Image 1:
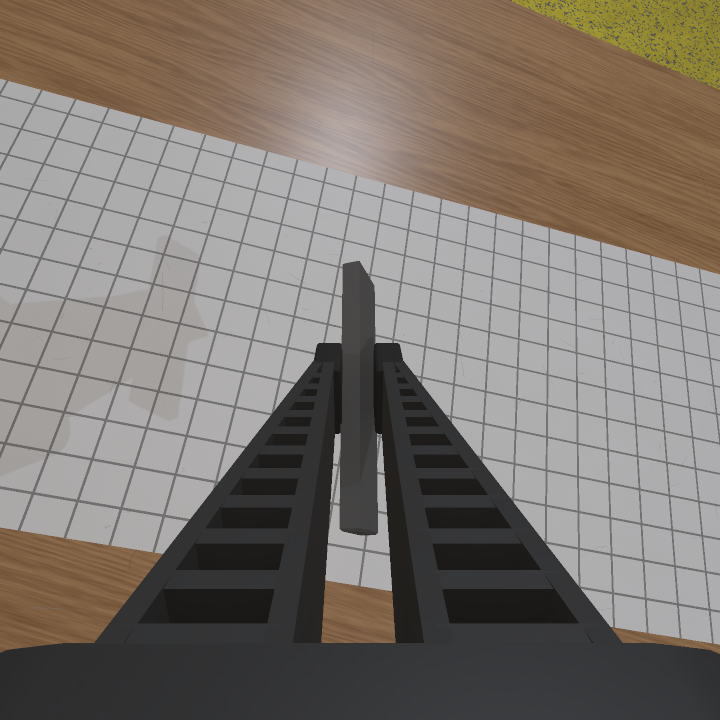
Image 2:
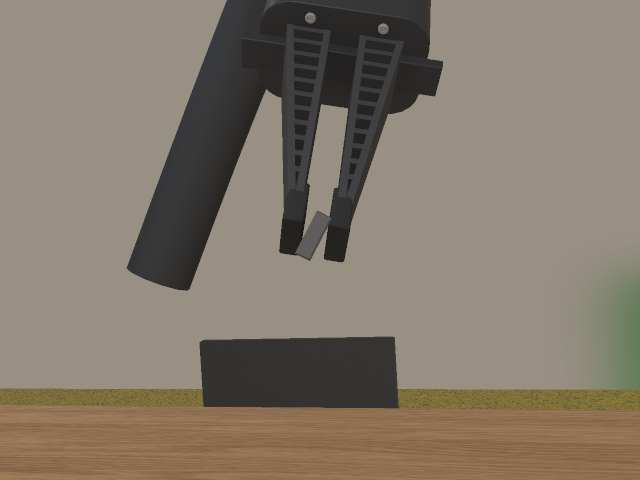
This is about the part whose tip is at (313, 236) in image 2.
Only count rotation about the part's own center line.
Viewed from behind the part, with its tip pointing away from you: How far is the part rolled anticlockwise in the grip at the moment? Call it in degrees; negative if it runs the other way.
19

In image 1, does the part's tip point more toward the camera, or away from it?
away
